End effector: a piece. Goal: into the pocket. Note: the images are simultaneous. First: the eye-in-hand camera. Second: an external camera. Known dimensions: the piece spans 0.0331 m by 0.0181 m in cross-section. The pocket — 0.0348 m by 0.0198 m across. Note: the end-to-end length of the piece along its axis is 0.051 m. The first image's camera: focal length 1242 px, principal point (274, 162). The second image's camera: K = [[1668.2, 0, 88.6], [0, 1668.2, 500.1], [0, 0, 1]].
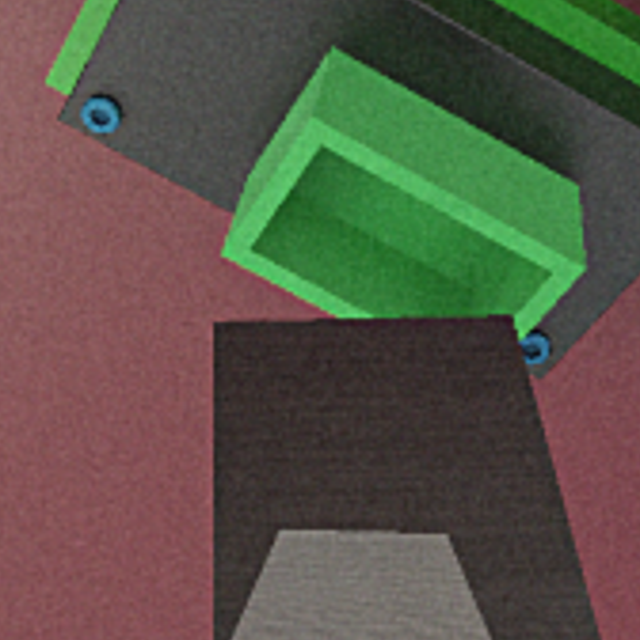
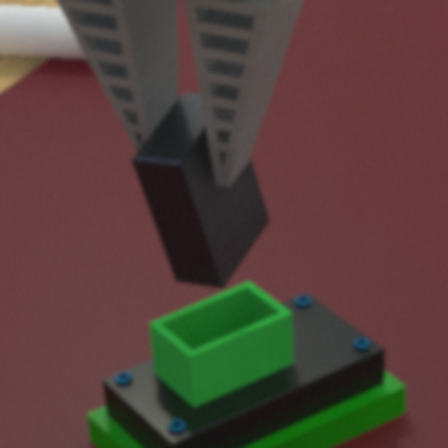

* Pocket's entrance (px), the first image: (398, 261)
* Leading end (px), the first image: (358, 367)
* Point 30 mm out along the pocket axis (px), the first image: (377, 416)
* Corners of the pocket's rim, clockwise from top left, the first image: (320, 144), (553, 272), (469, 368), (248, 250)
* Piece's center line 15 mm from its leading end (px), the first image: (372, 473)
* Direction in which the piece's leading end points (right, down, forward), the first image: [-0.04, -0.61, 0.79]
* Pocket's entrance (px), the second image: (220, 318)
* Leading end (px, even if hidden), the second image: (223, 253)
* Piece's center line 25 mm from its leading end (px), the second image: (203, 193)
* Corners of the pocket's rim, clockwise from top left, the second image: (160, 323), (247, 287), (280, 312), (192, 350)
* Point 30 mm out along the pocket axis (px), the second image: (215, 240)
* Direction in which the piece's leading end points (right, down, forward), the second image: [0.31, 0.66, 0.69]
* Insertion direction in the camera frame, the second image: [0.11, 0.77, 0.63]
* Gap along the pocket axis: 24 mm
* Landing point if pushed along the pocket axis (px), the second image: (227, 314)
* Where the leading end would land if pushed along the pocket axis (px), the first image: (377, 251)
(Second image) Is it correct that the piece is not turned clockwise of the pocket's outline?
Yes
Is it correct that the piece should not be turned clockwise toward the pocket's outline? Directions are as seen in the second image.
No
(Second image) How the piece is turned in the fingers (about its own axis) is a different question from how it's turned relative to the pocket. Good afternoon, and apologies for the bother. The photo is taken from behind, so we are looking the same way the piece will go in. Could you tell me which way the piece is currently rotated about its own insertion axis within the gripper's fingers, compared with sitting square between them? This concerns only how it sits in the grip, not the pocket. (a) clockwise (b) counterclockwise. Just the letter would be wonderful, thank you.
a
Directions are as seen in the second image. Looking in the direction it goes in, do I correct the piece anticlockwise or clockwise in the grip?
anticlockwise
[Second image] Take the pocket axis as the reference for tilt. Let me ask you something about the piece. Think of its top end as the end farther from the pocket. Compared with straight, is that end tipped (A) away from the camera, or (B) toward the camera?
B
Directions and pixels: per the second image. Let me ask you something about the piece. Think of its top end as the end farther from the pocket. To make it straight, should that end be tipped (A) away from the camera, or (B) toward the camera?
A
